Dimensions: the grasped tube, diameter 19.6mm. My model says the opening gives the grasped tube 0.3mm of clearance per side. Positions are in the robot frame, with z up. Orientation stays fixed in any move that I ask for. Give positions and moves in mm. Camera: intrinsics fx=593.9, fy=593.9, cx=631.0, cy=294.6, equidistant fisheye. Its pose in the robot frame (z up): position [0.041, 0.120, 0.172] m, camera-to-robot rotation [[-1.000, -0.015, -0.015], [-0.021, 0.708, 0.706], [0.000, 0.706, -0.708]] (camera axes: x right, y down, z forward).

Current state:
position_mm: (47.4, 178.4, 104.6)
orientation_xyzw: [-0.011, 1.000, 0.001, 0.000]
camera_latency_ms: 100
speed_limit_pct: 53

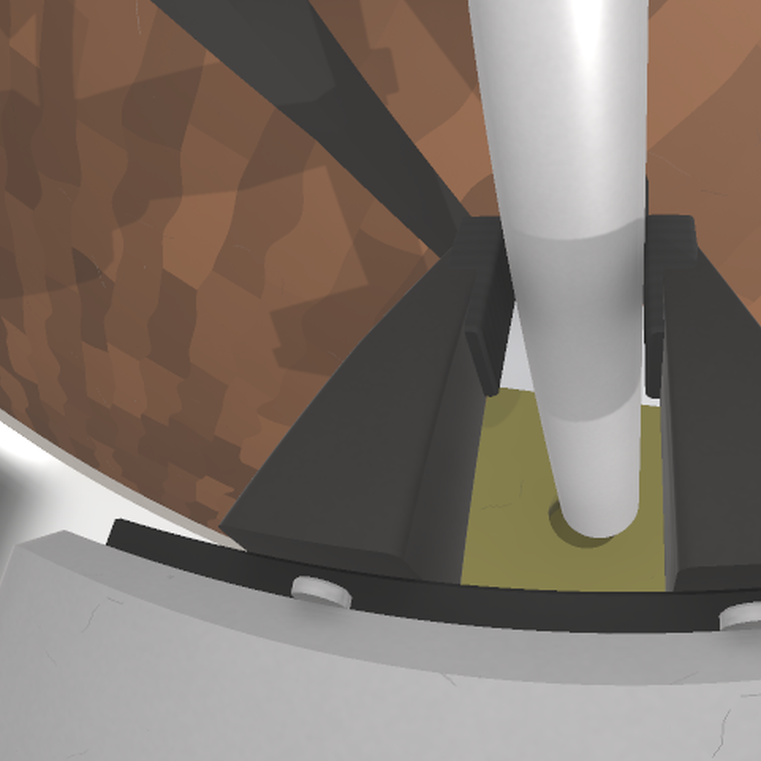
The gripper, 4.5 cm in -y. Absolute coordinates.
(47.4, 133.4, 104.6)
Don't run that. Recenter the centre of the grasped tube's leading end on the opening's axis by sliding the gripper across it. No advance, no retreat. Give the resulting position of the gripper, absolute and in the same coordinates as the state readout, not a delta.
(49.2, 178.1, 101.6)
